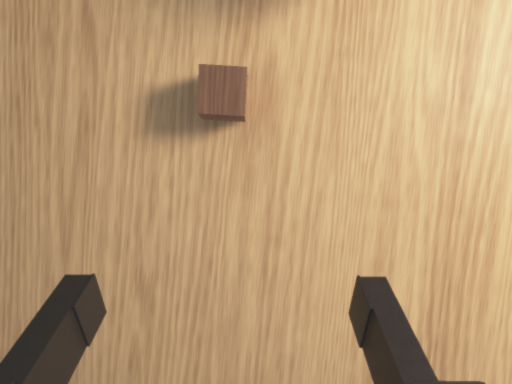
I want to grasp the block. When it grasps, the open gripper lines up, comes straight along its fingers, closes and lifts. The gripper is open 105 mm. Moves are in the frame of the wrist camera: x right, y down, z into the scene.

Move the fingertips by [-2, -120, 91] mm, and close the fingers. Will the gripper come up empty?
No.

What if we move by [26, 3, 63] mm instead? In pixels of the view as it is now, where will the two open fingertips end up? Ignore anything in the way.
[193, 264] and [362, 266]
